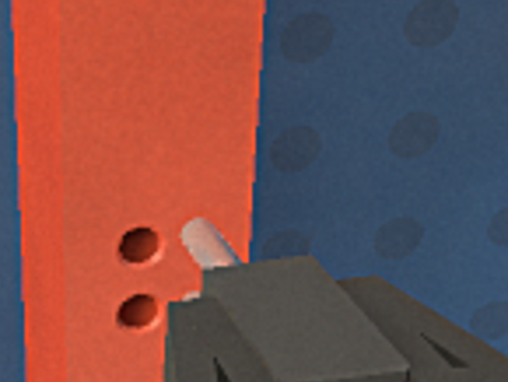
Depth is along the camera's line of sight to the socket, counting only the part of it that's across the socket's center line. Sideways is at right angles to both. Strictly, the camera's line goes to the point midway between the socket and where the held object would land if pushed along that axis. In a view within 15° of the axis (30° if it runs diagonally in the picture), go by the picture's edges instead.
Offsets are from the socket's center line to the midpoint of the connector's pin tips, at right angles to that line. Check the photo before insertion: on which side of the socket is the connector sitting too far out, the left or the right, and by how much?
The right, 5.1 mm

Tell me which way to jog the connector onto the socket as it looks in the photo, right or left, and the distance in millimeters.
Left, 5.1 millimeters

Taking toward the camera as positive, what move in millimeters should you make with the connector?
-3.6 mm

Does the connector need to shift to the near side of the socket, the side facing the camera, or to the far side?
far
